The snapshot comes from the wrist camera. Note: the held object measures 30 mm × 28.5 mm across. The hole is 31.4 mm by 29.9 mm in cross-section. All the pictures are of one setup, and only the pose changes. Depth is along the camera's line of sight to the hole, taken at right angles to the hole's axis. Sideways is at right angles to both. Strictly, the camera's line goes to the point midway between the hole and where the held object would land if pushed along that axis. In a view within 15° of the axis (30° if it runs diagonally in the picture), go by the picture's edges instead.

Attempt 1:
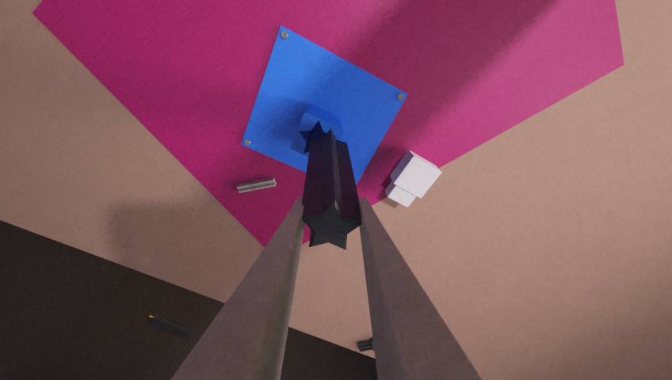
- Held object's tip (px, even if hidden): (328, 146)
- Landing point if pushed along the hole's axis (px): (328, 144)
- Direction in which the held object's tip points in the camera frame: [-0.03, -0.49, 0.87]

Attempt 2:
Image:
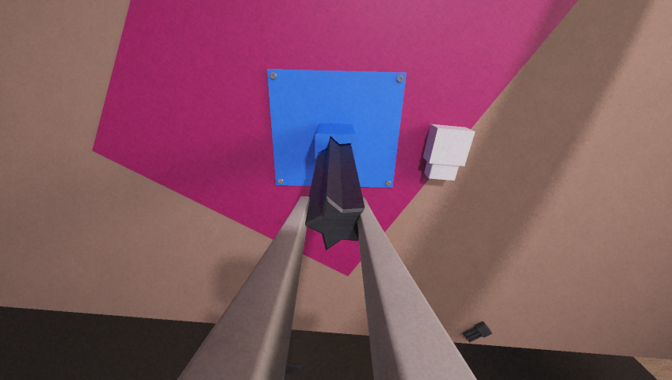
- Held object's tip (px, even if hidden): (335, 155)
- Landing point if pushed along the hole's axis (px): (335, 153)
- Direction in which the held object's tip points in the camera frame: [0.00, -0.41, 0.91]

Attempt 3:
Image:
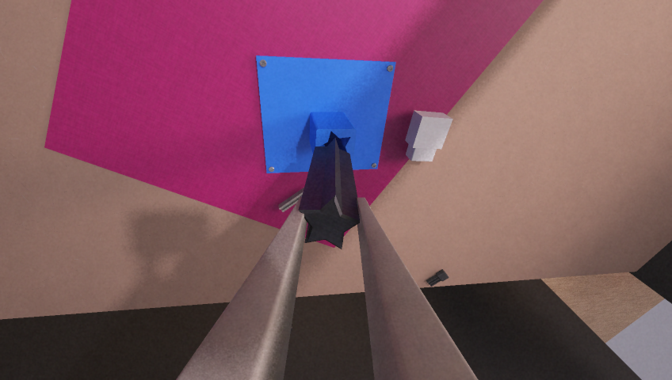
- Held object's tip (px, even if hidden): (331, 154)
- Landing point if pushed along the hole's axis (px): (328, 147)
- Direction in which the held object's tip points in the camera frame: [0.00, -0.41, 0.91]

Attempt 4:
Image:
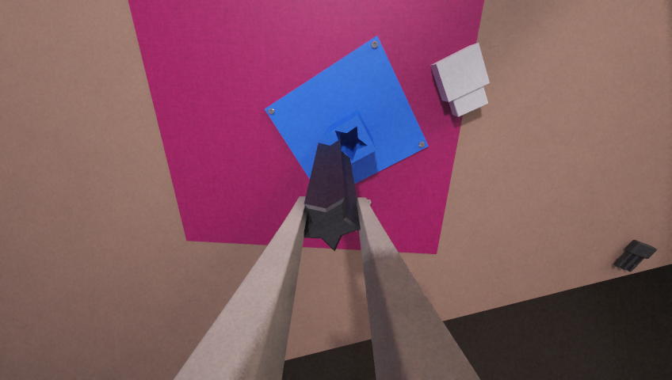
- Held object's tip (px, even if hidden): (331, 154)
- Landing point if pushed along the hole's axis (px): (333, 151)
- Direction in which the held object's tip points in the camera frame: [0.00, -0.41, 0.91]
